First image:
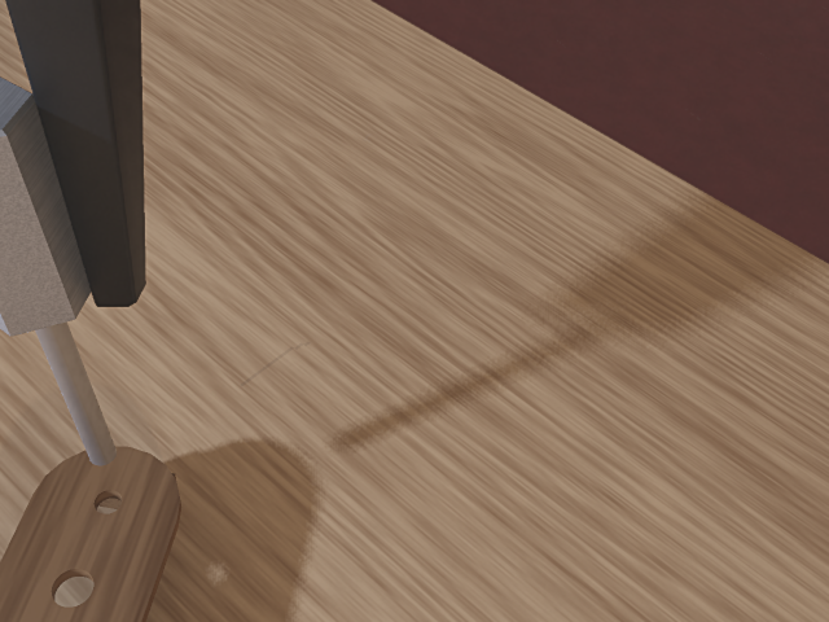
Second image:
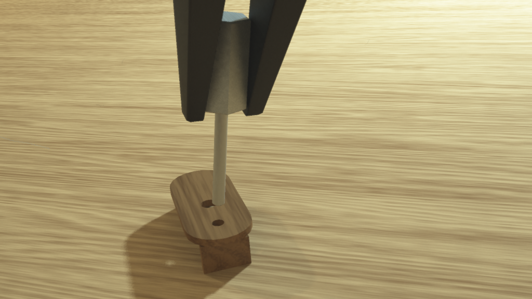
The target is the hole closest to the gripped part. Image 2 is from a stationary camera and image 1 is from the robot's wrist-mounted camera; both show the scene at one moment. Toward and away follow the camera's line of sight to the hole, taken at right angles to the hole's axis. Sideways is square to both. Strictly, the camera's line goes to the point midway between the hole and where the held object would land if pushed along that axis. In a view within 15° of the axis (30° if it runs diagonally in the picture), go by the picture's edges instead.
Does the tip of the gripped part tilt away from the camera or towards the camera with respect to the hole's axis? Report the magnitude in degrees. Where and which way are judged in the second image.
away, 2°
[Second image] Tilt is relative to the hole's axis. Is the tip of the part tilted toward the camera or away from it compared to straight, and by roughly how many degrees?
Away from the camera, 2°
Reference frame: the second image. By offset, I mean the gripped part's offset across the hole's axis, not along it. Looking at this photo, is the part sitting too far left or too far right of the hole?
It's sitting too far right.
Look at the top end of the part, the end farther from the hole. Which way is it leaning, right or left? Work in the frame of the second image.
Right
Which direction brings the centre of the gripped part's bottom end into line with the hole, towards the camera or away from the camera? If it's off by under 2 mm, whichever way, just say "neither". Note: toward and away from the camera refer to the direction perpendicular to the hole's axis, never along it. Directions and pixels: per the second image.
away
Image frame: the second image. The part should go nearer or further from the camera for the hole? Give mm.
Further, 3 mm.
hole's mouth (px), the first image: (108, 501)
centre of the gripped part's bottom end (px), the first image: (103, 456)
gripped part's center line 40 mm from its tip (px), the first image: (24, 260)
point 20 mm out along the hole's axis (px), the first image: (88, 432)
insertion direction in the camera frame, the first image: [-0.11, 0.66, 0.75]
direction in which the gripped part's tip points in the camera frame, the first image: [0.00, 0.72, 0.70]
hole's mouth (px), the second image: (217, 222)
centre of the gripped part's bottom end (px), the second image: (218, 203)
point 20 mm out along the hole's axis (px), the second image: (211, 169)
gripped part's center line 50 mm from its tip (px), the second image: (223, 55)
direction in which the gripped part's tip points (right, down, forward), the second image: [-0.06, 0.91, 0.42]
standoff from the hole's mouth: 9 mm
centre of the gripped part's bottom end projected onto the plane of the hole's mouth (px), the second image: (221, 226)
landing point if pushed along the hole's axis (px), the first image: (112, 485)
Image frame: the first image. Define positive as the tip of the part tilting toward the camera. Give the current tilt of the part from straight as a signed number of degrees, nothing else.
7
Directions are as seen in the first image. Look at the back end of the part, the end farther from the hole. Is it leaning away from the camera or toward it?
Away
